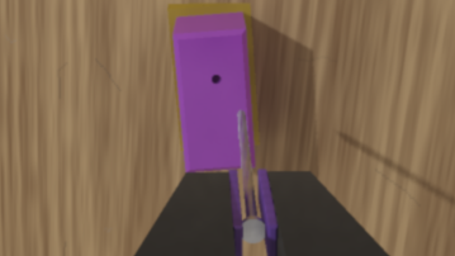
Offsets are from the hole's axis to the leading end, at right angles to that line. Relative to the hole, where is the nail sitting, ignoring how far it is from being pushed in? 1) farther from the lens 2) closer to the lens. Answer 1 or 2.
1
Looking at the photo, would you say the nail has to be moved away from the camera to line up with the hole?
No
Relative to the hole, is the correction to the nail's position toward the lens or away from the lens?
Toward the lens
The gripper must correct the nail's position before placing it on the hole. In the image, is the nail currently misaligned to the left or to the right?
To the right
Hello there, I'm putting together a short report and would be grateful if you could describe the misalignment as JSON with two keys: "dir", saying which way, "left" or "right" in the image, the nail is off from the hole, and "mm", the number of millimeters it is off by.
{"dir": "right", "mm": 5.0}
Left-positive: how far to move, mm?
5.0 mm
